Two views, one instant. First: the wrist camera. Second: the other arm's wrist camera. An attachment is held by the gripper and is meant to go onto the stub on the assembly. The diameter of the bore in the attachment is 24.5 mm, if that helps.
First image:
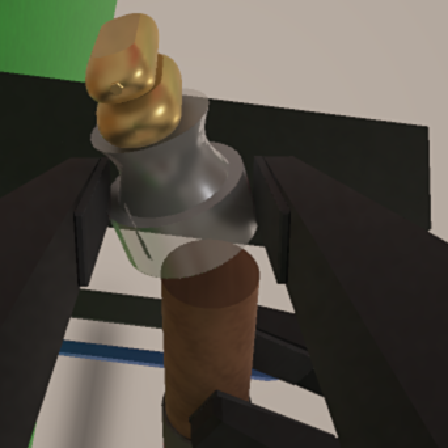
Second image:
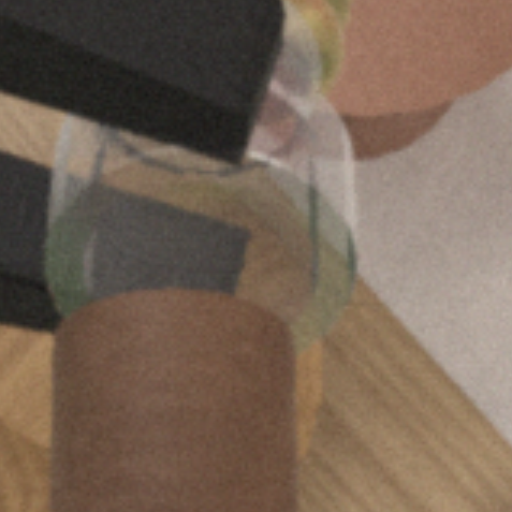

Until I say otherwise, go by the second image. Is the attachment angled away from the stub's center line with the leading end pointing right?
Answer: No
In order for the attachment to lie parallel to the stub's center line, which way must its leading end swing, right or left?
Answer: Right
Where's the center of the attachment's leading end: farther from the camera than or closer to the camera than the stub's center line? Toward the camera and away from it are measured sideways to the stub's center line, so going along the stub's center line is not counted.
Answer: Farther
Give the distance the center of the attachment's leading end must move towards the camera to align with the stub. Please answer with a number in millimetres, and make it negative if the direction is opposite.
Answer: 4.6
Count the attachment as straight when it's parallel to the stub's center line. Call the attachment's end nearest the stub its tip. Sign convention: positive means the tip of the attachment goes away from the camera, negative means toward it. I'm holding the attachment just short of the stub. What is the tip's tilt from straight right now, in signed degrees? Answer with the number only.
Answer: -17
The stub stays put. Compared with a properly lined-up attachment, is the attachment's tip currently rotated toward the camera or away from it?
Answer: The tip is rotated 17° toward the camera.
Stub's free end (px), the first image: (210, 271)
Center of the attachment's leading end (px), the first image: (191, 230)
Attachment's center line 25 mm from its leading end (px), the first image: (158, 142)
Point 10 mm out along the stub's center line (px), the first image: (210, 240)
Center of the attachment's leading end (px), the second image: (200, 275)
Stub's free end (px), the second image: (173, 348)
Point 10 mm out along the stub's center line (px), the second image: (173, 256)
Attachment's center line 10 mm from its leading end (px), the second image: (202, 207)
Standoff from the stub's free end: 10.5 mm
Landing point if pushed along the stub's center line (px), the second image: (200, 368)
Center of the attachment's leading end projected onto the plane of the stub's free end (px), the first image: (191, 263)
